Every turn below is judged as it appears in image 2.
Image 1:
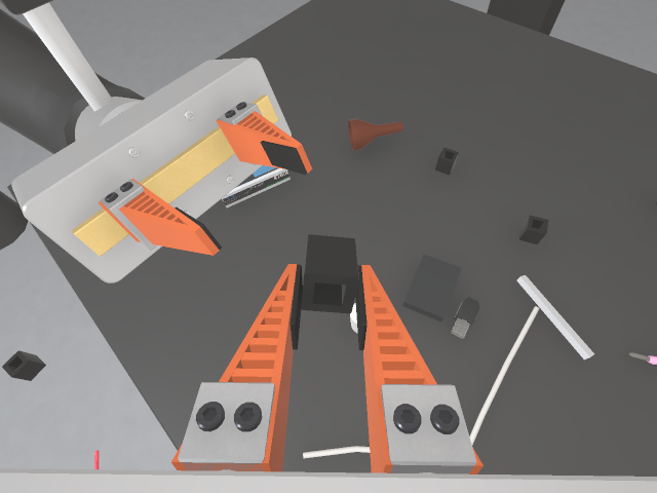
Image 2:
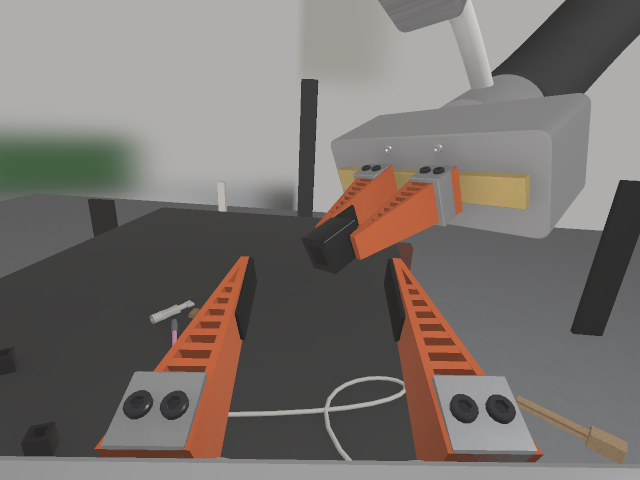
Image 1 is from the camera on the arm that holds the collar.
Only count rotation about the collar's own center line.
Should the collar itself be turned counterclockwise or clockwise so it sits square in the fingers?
clockwise
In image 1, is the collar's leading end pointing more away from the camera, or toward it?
away
